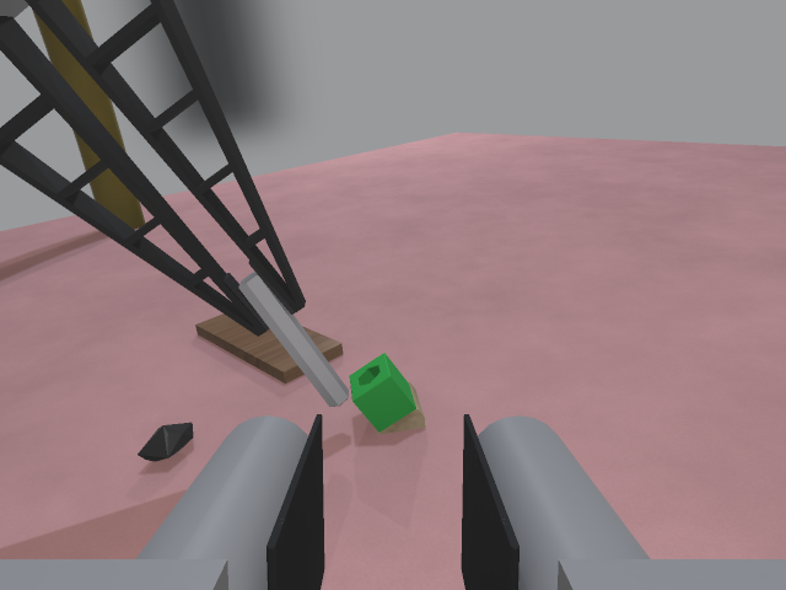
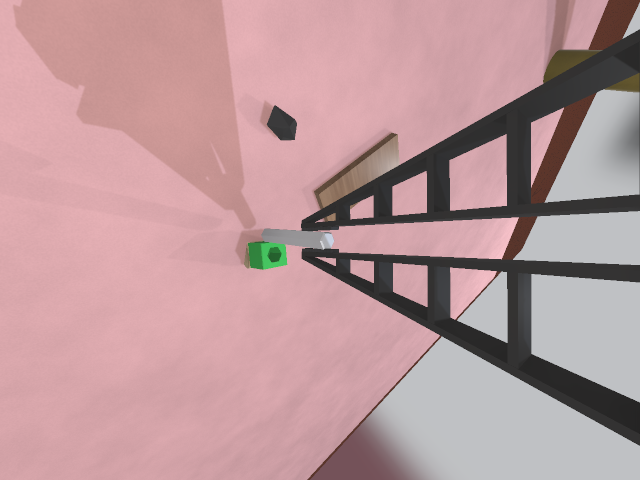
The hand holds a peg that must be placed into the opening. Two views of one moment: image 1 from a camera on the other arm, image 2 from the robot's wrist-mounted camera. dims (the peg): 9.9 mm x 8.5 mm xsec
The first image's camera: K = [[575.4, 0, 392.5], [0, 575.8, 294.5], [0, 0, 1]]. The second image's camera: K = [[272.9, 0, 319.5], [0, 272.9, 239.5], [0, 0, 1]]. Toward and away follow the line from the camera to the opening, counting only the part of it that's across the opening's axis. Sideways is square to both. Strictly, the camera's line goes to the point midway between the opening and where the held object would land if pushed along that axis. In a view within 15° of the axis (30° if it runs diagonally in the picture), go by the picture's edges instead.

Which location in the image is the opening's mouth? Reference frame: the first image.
[368, 375]

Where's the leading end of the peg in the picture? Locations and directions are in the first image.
[340, 399]

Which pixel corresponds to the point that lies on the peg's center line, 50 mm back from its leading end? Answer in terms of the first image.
[265, 299]

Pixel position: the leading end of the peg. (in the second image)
[267, 235]

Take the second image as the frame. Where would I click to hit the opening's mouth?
[274, 254]

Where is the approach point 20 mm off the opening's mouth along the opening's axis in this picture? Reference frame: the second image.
[291, 255]

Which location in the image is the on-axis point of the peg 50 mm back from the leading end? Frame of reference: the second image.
[315, 239]

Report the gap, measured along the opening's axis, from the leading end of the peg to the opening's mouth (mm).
0.4 mm

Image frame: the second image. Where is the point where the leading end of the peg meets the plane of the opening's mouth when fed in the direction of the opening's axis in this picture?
[266, 235]

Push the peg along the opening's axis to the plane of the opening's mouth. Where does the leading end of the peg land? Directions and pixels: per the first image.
[340, 400]

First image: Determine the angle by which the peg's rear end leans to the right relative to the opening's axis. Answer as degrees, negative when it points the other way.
+3

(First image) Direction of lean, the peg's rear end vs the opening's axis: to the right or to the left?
right

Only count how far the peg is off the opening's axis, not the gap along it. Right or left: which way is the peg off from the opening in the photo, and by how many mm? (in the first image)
Left, 14.4 mm

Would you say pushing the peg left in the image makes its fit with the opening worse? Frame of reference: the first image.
Yes
